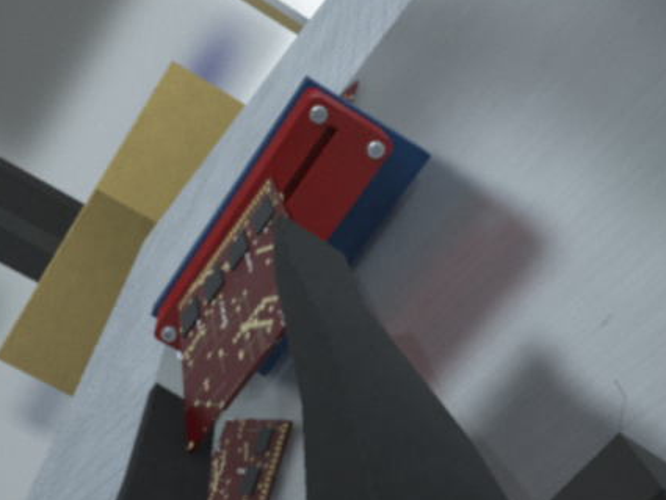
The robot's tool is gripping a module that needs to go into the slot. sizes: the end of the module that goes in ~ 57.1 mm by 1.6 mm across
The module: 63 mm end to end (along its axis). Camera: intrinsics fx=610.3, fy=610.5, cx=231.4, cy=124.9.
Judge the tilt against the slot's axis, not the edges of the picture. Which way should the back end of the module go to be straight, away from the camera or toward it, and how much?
Toward the camera, 4 degrees.

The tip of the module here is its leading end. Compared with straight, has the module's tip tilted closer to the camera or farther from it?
Closer to the camera.

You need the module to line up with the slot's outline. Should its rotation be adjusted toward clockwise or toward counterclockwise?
It should be adjusted toward counterclockwise.

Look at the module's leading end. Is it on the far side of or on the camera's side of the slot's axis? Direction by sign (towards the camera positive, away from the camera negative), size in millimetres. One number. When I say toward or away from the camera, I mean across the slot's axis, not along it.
-8.2

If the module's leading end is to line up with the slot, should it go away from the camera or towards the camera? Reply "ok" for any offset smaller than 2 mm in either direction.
Towards

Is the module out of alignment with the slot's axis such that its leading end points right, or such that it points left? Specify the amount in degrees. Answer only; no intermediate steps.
Left, 7°

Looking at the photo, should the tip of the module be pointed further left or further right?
It should be pointed further right.
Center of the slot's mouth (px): (287, 193)
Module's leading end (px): (224, 243)
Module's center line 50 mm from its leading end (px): (245, 339)
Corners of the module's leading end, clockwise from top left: (268, 177), (272, 179), (183, 304), (179, 303)
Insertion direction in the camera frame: [0.01, -0.27, 0.96]
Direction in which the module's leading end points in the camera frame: [-0.12, -0.33, 0.94]
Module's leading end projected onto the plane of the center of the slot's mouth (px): (226, 218)
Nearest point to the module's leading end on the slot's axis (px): (292, 216)
